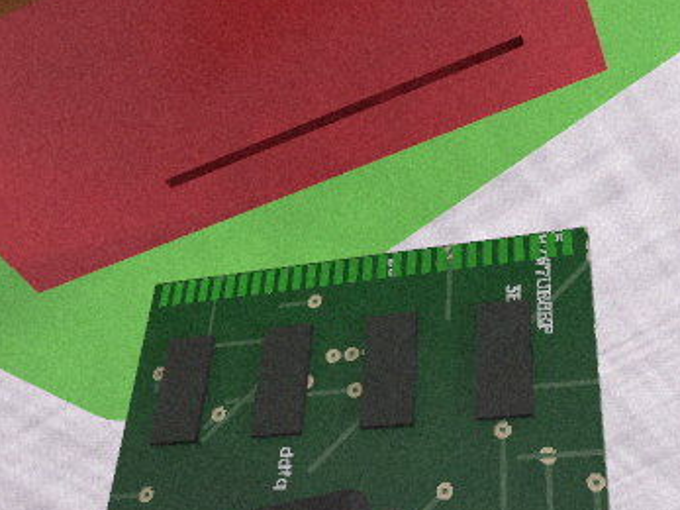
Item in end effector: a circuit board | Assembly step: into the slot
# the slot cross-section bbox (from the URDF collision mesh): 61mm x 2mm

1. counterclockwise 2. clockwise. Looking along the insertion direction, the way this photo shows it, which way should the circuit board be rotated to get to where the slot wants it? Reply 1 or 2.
1

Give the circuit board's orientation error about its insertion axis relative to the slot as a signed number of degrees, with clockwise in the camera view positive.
3.2°

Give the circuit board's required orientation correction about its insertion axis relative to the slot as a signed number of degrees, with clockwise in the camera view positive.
-3.2°

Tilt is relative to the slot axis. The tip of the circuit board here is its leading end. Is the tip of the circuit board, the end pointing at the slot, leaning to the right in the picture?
Yes

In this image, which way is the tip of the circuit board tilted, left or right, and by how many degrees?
Right, 10.8 degrees

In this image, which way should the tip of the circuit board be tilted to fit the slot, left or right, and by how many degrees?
Left, 10.8 degrees

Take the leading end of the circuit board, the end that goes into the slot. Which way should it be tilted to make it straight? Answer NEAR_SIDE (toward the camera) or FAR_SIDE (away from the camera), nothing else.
FAR_SIDE
